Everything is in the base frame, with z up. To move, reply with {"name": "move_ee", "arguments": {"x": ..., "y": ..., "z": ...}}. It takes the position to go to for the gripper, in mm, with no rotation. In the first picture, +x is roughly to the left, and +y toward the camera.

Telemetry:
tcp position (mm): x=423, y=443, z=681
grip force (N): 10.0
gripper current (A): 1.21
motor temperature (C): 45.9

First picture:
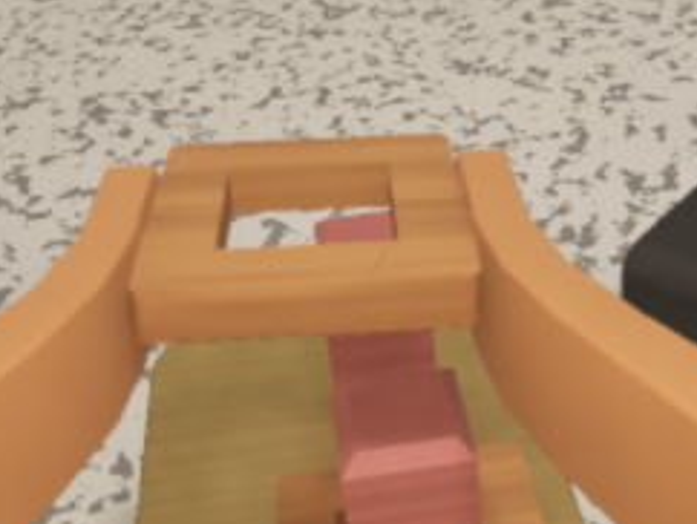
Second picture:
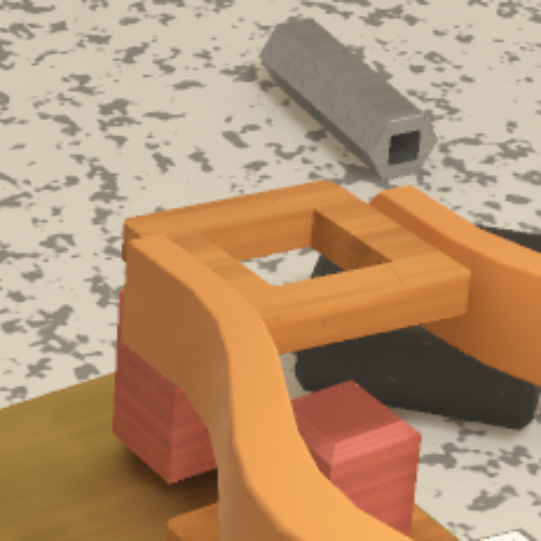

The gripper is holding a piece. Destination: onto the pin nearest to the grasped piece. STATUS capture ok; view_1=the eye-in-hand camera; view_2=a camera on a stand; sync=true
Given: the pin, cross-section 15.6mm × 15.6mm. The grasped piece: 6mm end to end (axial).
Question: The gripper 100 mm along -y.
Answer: {"name": "move_ee", "arguments": {"x": 423, "y": 343, "z": 681}}
